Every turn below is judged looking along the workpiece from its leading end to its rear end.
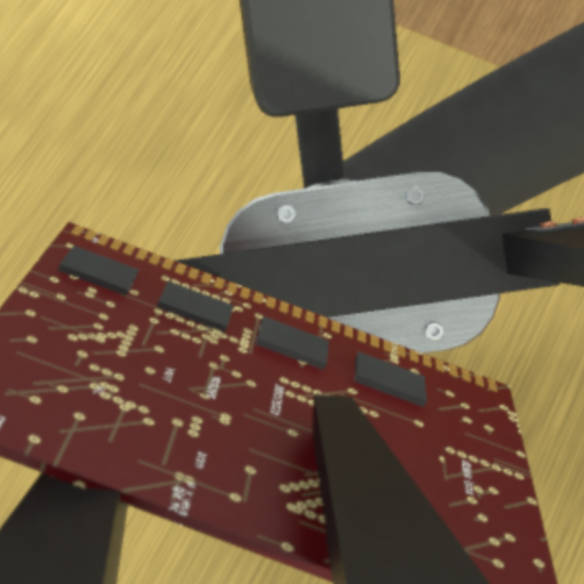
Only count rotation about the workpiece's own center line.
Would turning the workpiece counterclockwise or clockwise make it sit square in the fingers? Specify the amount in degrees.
Clockwise, 19°
